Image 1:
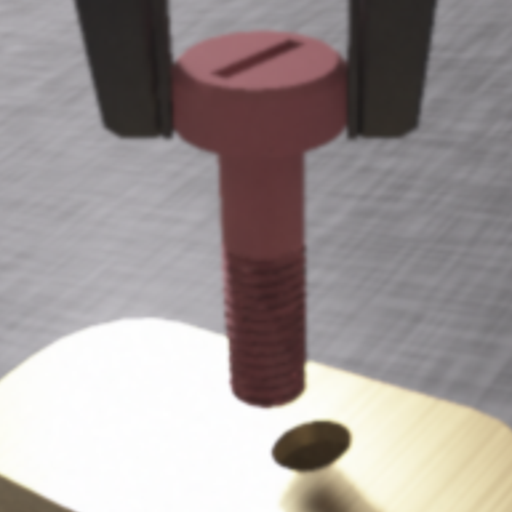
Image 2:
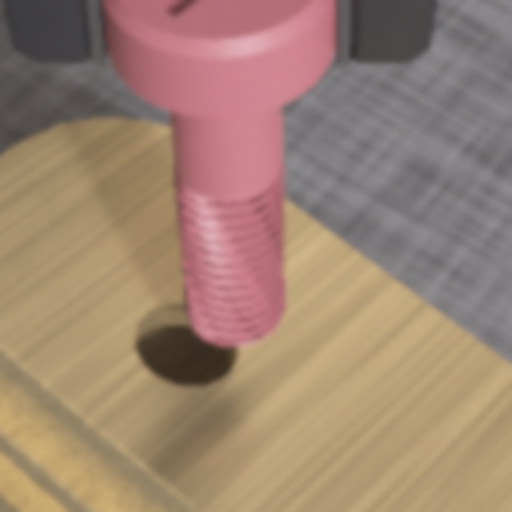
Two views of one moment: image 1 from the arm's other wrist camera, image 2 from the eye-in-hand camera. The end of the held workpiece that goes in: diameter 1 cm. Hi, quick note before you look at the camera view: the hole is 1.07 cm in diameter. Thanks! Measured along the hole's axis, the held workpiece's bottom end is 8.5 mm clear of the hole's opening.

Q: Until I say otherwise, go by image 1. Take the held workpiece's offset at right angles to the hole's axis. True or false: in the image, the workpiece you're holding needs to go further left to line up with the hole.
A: False

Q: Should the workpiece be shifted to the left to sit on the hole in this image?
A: No
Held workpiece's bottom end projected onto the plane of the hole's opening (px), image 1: [283, 441]
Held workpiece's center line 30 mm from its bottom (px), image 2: [224, 87]
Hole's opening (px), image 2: [186, 344]
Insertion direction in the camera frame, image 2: [-0.20, 0.73, 0.66]
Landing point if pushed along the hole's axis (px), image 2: [221, 361]
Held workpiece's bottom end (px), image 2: [235, 309]
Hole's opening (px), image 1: [311, 445]

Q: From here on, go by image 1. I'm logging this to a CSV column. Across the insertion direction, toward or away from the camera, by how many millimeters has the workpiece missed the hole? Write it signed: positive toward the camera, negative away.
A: -2.2

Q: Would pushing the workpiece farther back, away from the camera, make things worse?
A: Yes
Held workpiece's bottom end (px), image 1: [267, 388]
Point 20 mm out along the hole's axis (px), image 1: [274, 313]
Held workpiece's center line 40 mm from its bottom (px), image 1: [259, 85]

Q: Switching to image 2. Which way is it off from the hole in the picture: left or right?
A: Right

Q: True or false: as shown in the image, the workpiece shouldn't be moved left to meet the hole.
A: False
